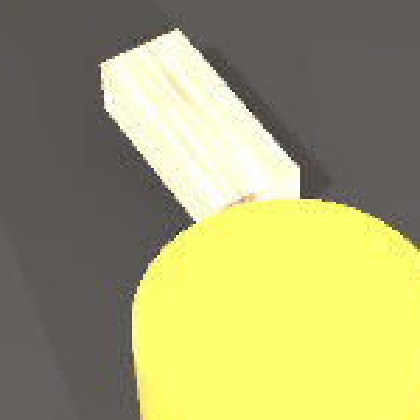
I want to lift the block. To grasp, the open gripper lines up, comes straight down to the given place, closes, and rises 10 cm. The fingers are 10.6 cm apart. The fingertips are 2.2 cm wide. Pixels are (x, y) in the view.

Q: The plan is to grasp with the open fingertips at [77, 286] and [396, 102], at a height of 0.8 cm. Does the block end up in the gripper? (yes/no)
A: yes
